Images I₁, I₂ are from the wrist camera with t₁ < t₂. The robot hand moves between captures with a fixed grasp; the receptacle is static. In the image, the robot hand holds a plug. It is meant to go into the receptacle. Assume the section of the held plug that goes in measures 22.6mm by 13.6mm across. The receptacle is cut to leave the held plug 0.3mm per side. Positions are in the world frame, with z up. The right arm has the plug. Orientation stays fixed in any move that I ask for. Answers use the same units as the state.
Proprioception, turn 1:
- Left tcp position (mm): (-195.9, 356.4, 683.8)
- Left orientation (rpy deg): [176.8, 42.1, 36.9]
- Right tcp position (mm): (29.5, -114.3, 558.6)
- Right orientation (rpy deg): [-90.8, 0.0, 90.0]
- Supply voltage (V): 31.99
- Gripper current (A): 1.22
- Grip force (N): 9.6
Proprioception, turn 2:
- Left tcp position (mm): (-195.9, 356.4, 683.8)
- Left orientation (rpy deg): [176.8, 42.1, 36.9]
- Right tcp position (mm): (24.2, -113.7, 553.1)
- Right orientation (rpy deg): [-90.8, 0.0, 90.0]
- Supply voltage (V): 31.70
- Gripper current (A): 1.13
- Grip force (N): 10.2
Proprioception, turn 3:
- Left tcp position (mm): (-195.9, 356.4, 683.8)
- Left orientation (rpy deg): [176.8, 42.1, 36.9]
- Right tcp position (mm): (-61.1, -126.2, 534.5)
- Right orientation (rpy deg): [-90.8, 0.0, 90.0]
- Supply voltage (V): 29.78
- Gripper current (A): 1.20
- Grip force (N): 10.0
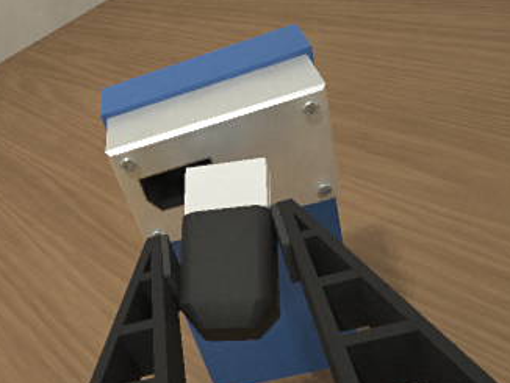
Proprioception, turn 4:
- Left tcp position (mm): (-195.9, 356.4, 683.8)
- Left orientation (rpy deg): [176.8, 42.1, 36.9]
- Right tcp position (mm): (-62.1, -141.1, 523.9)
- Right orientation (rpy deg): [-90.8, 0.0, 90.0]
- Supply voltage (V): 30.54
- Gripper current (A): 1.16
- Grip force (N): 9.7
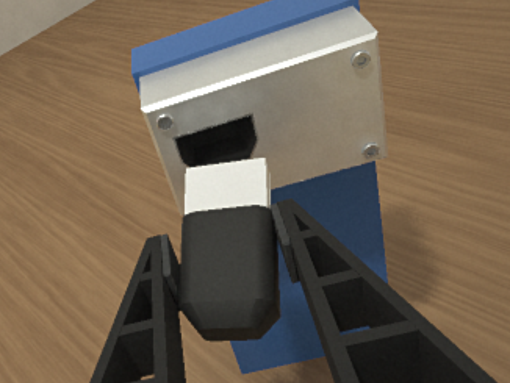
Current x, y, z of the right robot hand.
(-62.1, -141.1, 523.9)
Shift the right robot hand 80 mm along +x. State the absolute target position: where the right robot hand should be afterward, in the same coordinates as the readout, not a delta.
(17.9, -141.1, 523.9)
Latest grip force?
9.7 N
